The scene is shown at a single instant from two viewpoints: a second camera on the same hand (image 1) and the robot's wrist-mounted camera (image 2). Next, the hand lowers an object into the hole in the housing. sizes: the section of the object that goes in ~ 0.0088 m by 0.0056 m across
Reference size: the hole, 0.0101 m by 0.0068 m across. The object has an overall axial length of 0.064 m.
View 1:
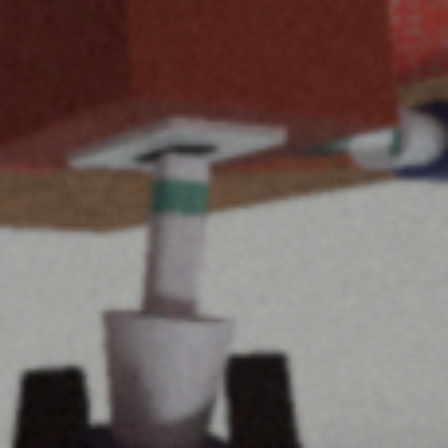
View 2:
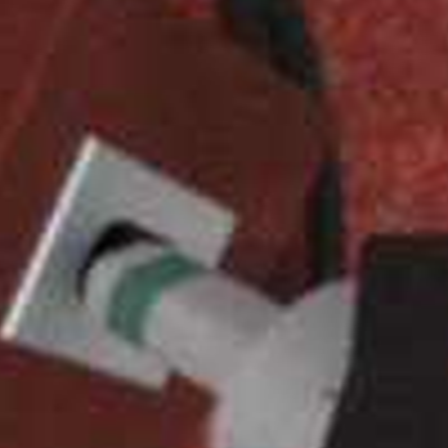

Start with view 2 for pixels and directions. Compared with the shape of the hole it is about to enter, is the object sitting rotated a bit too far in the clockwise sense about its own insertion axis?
No

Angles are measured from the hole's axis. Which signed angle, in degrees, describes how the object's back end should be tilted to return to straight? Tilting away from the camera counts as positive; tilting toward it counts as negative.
-10°

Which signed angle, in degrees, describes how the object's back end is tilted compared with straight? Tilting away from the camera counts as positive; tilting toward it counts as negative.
+10°

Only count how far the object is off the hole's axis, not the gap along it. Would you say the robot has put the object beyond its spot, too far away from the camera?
No
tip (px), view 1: [182, 157]
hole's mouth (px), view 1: [175, 154]
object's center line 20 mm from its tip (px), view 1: [167, 335]
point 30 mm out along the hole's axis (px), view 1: [194, 418]
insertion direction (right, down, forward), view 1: [-0.07, -1.00, 0.01]
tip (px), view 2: [118, 276]
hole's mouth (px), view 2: [129, 273]
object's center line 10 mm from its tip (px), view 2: [216, 331]
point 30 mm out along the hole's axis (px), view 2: [432, 411]
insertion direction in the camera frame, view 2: [-0.79, -0.38, 0.48]
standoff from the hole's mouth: 0.8 mm
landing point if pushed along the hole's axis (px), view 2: [111, 273]
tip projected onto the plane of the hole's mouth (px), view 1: [181, 150]

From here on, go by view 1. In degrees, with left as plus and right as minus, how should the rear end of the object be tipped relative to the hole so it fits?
-9°

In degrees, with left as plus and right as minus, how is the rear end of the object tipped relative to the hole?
+9°
